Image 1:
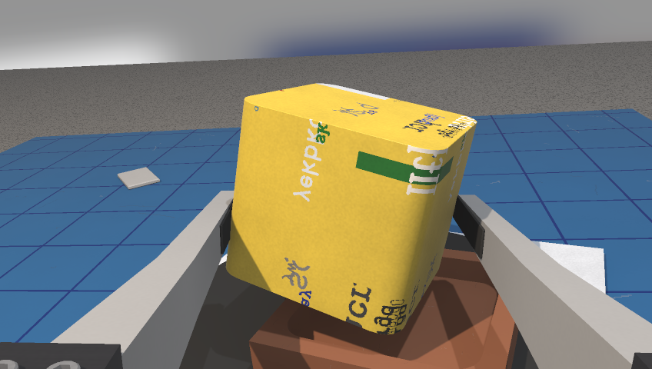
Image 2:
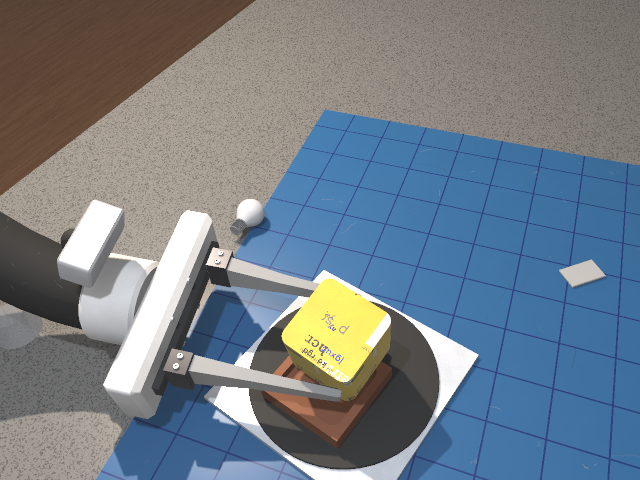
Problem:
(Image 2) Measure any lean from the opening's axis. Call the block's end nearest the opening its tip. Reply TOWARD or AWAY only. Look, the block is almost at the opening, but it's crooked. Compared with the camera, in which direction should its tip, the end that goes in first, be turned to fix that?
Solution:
TOWARD
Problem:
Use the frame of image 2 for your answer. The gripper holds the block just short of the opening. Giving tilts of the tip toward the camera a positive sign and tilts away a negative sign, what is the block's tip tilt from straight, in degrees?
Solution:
-14°
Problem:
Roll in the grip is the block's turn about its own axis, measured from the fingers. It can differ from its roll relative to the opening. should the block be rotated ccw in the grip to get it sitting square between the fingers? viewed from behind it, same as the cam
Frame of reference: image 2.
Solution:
yes
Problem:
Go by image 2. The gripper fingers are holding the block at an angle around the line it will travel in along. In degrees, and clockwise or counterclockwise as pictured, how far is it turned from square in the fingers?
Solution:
24 degrees, clockwise
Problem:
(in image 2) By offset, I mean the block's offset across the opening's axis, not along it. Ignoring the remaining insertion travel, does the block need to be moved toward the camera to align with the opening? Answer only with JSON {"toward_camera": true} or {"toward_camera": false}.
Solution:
{"toward_camera": true}
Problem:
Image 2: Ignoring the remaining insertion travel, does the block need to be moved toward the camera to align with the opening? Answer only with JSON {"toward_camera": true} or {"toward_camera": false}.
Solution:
{"toward_camera": true}
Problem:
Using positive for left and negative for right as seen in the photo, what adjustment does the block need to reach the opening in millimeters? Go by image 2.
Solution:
+12 mm
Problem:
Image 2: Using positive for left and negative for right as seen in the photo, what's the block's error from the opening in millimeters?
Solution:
-12 mm
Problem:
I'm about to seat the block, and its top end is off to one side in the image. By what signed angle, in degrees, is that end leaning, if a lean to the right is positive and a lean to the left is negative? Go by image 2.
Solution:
-3°
